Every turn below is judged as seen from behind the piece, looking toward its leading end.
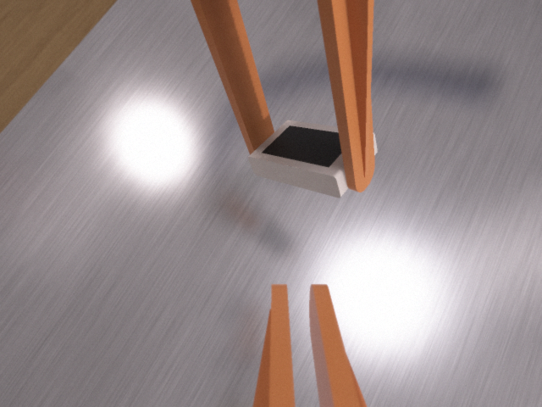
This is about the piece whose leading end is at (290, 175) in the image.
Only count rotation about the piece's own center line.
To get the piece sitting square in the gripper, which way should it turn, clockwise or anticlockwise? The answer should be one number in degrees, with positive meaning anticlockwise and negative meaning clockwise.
5
